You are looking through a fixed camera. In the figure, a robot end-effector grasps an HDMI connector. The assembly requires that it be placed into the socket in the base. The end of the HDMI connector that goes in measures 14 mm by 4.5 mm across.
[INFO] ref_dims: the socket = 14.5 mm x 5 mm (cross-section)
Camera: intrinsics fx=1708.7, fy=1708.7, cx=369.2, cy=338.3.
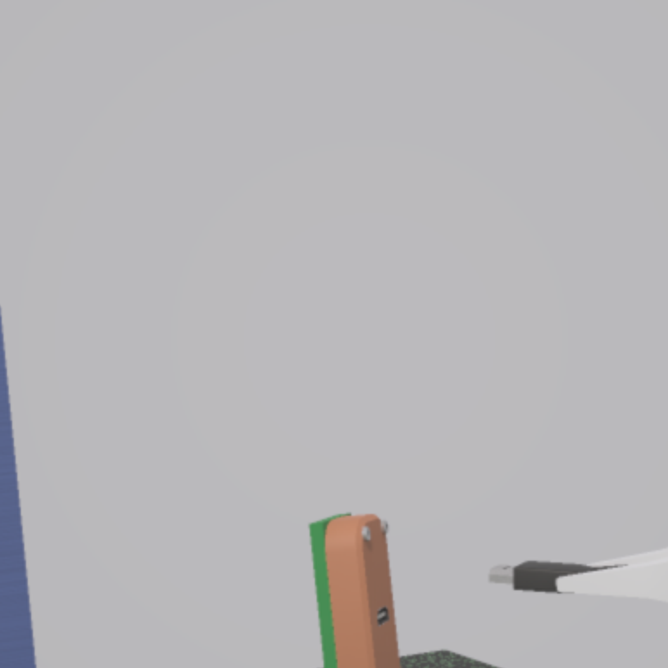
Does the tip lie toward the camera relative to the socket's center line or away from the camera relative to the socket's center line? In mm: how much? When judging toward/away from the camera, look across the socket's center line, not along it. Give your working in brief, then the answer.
Tip at (494, 573), socket at (382, 615)
Gap along the axis ≈ 43.8 mm
Pushed straight in, it lands at (371, 582)
Its miss has a component of 9.3 px toward the camera
Scale that way ≈ 0.8 px/mm
Offset = 9.3 / 0.8 = 11.6 mm
Answer: 11.6 mm toward
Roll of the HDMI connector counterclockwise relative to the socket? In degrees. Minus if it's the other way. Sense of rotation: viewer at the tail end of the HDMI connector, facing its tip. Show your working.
Across its tip, its midline runs from (494, 579) to (494, 566)
Matched to the socket, that would run from (494, 579) to (494, 566)
So it's rolled about 0°
Answer: 0
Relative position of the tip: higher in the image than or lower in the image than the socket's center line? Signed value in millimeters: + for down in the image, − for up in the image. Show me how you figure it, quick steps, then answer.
Tip at (494, 573), socket at (382, 615)
Gap along the axis ≈ 43.8 mm
Pushed straight in, it lands at (371, 582)
Its miss has a component of 33.8 px up in the image
Scale that way ≈ 2.89 px/mm
Offset = 33.8 / 2.89 = 11.7 mm
Answer: -11.7
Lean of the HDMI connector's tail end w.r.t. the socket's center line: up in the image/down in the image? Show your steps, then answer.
Tip at (494, 573)
20 mm back along its center line: (551, 577)
If it were straight, that would be at (552, 568)
The difference has a component of 8.5 px down in the image
At about 3.0 px/mm, that's 8.5 / 3.0 = 2.8 mm
Its tail end leans asin(2.8 / 20) = 8° that way, so its tip points up in the image
Answer: down
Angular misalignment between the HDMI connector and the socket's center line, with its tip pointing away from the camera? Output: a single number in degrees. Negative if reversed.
3
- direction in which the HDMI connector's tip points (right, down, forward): [-0.94, -0.02, 0.34]
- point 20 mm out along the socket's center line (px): (437, 611)
